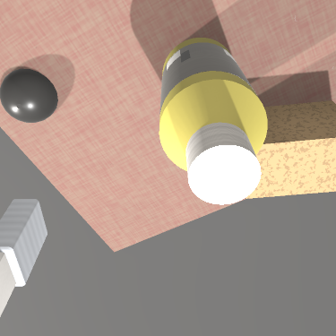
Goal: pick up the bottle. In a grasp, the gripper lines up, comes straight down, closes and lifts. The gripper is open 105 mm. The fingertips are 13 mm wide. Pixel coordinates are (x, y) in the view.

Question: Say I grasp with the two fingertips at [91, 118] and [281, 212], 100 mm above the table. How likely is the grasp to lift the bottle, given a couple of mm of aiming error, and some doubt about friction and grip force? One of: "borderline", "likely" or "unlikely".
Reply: unlikely
